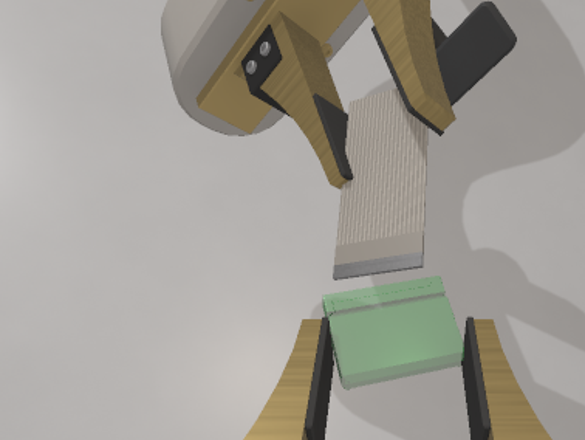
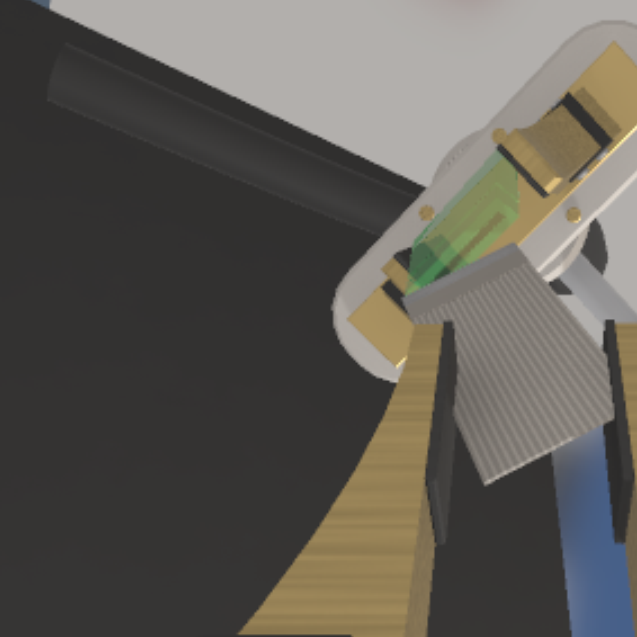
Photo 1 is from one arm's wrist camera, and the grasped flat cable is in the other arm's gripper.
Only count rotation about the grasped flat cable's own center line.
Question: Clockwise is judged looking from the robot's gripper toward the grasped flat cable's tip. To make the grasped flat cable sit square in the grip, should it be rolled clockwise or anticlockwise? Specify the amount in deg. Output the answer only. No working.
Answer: 20 degrees clockwise

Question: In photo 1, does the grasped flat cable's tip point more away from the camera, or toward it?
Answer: Toward

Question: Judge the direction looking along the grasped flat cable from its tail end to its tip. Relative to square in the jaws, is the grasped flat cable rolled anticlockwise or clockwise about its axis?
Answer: Anticlockwise

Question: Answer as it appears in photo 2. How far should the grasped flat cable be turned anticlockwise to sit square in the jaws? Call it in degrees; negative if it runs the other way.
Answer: -20
